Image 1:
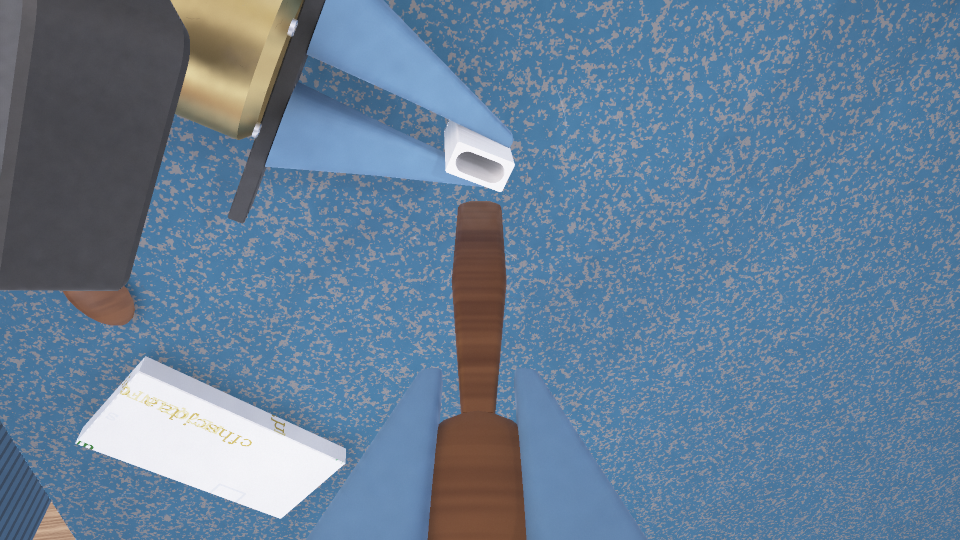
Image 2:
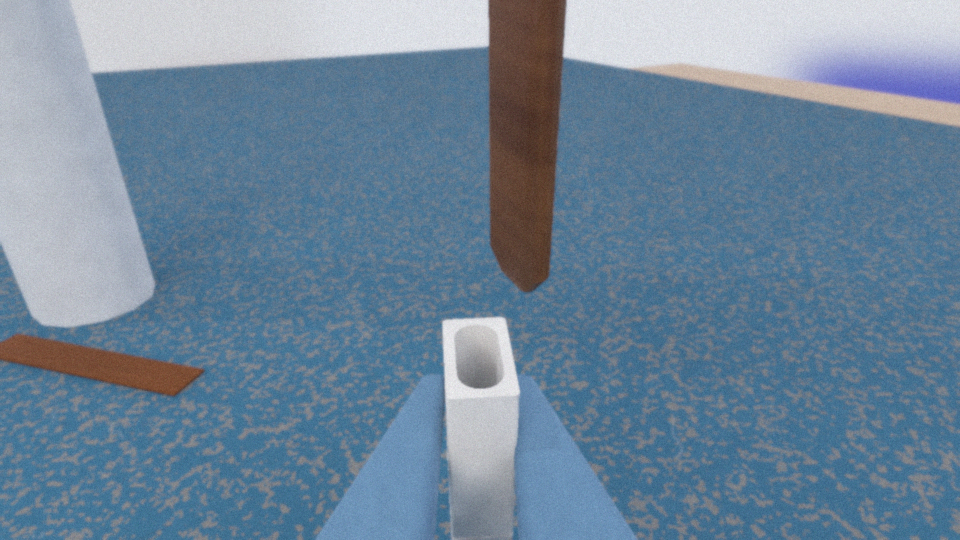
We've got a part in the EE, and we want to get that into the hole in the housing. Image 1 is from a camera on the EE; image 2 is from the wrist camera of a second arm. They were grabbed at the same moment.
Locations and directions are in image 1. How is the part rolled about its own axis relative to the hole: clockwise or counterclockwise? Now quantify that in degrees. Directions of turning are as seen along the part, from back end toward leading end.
23° counterclockwise
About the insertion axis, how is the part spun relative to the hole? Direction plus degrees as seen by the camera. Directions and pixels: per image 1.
CCW 23°
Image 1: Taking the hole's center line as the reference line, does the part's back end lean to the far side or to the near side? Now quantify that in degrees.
4° to the near side
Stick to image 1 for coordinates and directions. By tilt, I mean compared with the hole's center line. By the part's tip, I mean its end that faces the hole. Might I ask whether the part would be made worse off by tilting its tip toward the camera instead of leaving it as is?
No
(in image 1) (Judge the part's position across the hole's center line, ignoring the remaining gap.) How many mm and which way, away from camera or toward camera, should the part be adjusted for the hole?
6.8 mm toward the camera.
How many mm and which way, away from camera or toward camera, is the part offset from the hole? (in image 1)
6.8 mm away from the camera.
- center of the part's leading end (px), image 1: (479, 204)
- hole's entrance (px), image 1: (480, 167)
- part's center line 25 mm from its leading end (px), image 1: (479, 238)
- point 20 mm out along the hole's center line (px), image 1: (484, 192)
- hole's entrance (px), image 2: (478, 354)
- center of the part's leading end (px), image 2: (518, 278)
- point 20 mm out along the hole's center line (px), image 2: (478, 257)
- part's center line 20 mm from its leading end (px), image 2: (520, 170)
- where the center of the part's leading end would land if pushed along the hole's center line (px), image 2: (515, 346)
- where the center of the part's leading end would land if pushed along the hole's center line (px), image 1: (477, 186)
